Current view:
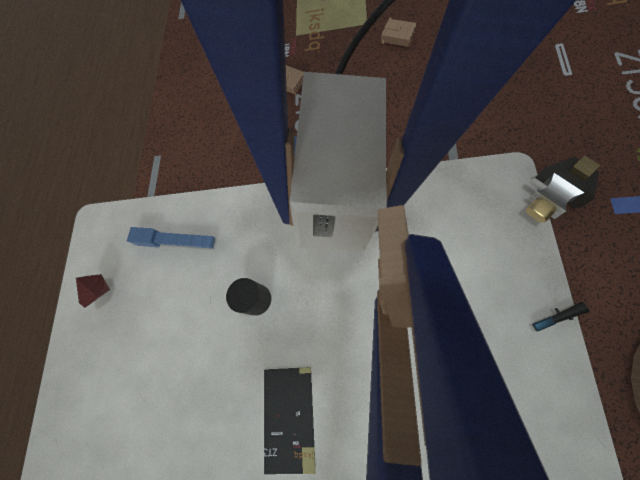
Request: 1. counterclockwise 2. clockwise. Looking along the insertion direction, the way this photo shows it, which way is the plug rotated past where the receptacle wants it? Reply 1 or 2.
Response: 1
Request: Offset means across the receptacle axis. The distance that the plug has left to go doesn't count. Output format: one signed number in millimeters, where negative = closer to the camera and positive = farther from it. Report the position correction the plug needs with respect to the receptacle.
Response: 18.1
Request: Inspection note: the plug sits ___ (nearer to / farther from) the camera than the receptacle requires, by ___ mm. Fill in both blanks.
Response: Nearer to, 18.1 mm
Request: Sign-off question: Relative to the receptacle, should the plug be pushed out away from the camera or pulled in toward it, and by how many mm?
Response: Out away from the camera, 18.1 mm
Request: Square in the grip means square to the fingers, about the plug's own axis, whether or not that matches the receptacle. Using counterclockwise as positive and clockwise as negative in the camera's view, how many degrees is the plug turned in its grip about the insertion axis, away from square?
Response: +26°
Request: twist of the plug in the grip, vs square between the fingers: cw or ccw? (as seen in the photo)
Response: ccw
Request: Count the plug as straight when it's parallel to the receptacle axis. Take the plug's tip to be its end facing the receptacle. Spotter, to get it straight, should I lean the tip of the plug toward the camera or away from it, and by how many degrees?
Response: Toward the camera, 21°
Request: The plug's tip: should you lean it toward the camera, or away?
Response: toward
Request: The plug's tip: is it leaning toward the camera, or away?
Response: away
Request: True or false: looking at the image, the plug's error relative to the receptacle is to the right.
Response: True
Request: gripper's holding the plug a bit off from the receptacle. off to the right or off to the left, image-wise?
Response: to the right
